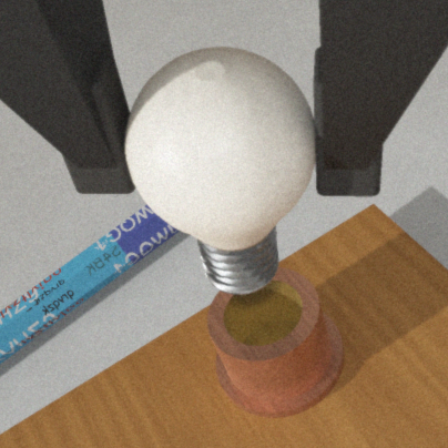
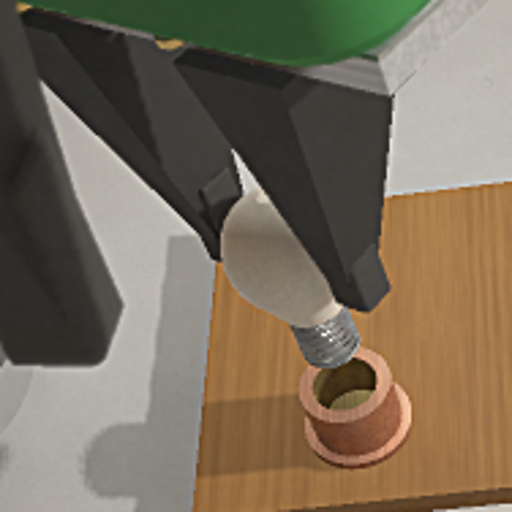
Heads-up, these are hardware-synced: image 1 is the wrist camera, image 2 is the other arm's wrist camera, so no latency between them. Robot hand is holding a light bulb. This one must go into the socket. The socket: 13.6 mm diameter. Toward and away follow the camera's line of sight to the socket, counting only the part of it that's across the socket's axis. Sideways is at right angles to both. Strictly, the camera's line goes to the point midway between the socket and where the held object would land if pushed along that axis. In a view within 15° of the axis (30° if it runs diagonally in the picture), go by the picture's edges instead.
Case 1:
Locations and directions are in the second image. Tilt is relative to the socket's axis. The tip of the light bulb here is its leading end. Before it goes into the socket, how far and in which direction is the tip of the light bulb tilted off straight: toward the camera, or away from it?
9.1° toward the camera
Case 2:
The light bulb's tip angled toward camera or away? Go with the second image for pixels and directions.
toward
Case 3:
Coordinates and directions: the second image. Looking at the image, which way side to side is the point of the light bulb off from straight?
Right
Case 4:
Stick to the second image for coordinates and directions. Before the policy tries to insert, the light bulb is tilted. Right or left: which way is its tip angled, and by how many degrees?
Right, 2.1 degrees
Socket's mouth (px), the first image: (262, 311)
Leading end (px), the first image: (241, 264)
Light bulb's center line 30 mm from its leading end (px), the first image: (218, 125)
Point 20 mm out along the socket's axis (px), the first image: (233, 233)
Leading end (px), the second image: (332, 348)
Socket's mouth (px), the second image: (344, 383)
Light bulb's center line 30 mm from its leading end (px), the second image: (282, 234)
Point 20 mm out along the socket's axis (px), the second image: (321, 324)
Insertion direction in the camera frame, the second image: [0.12, 0.54, 0.83]
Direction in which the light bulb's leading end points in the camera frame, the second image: [0.21, 0.64, 0.74]
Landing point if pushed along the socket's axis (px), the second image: (346, 384)
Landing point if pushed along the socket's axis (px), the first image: (259, 311)
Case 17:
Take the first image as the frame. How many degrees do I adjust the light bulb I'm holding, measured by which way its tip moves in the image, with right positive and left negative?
6.6°
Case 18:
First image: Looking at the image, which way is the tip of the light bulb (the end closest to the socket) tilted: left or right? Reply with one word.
left
